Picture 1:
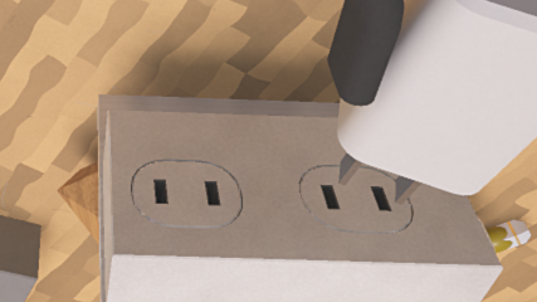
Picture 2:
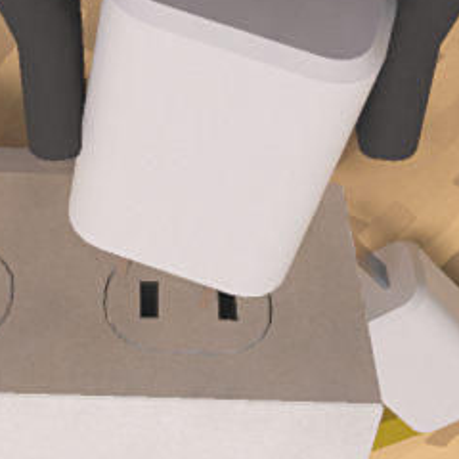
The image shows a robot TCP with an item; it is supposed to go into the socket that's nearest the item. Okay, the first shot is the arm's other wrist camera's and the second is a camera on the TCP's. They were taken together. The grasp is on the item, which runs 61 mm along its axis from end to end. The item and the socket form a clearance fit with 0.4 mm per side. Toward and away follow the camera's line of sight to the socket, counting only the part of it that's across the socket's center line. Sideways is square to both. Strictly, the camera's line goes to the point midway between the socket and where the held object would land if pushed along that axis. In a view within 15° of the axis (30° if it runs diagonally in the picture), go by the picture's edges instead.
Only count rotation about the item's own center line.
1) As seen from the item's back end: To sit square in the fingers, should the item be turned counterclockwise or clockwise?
counterclockwise
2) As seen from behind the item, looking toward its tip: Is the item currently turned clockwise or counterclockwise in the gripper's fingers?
clockwise
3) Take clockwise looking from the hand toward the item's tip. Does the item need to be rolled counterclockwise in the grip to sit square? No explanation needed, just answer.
yes
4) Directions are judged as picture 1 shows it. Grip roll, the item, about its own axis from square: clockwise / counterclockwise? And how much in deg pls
17° clockwise
